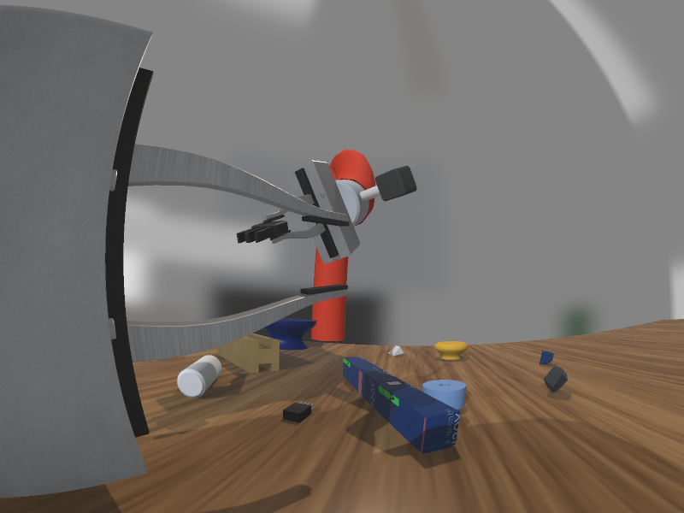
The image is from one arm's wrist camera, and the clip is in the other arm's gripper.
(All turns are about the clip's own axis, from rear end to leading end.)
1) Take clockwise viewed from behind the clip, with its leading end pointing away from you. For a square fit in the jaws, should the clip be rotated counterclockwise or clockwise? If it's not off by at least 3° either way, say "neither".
clockwise
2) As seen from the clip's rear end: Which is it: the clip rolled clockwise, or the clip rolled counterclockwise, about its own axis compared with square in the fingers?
counterclockwise
